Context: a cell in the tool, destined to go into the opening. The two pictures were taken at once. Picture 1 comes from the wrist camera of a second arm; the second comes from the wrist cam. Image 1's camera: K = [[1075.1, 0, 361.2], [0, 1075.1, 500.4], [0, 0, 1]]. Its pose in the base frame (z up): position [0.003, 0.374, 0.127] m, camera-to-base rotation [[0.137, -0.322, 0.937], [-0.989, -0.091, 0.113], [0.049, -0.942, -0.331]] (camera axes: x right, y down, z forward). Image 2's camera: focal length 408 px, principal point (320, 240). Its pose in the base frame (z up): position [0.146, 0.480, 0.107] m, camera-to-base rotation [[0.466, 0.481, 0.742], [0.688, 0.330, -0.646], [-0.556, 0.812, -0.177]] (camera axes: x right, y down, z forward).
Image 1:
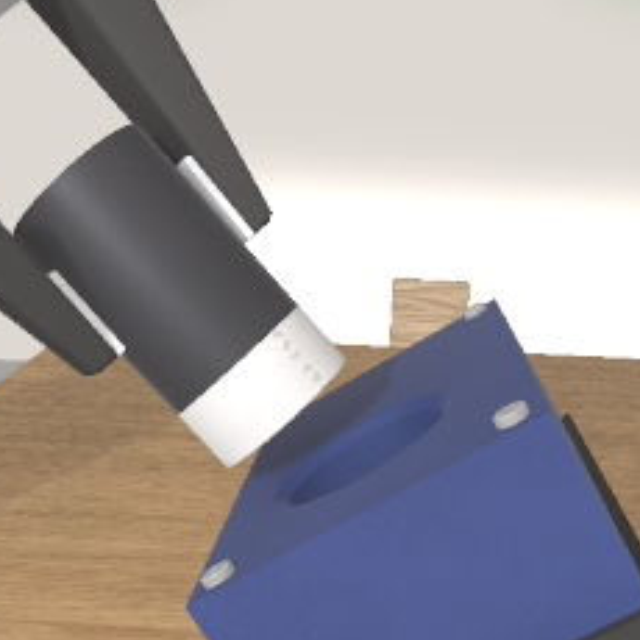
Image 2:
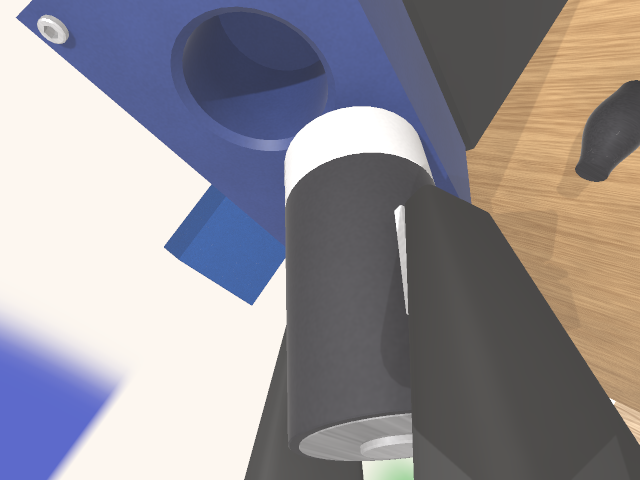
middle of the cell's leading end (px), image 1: (287, 413)
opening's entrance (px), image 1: (360, 448)
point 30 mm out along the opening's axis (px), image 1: (275, 307)
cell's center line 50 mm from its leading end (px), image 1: (115, 225)
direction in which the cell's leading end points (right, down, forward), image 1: [0.66, 0.72, 0.20]
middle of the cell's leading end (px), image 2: (353, 164)
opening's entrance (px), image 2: (254, 90)
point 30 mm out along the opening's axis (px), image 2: (222, 191)
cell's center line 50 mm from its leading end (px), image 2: (386, 369)
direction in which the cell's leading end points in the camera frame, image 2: [-0.06, -0.79, 0.61]
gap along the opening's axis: 8.4 mm
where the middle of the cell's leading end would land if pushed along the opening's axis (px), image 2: (355, 140)
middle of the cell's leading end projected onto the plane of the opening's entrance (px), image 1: (308, 448)
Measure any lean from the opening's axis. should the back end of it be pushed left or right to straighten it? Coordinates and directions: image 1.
right
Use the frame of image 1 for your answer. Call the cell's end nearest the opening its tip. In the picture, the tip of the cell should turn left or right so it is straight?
left
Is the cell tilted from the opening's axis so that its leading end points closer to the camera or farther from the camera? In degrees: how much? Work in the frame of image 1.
closer, 3.6°
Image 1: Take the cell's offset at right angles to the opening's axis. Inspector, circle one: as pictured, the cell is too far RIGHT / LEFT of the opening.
Left
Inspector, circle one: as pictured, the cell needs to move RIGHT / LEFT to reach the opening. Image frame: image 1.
Right
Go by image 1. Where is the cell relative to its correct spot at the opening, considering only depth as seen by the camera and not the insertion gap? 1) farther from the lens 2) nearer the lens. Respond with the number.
1
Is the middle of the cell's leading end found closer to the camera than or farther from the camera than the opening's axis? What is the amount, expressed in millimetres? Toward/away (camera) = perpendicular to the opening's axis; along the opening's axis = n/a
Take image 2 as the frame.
farther, 8.0 mm
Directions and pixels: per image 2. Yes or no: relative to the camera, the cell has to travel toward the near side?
Yes
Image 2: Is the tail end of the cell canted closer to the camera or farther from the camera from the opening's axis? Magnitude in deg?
closer, 6.6°
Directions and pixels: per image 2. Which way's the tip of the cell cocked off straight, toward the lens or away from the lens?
Away
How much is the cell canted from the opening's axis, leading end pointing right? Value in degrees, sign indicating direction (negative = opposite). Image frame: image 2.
-9.0
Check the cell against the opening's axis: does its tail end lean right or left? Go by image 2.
right
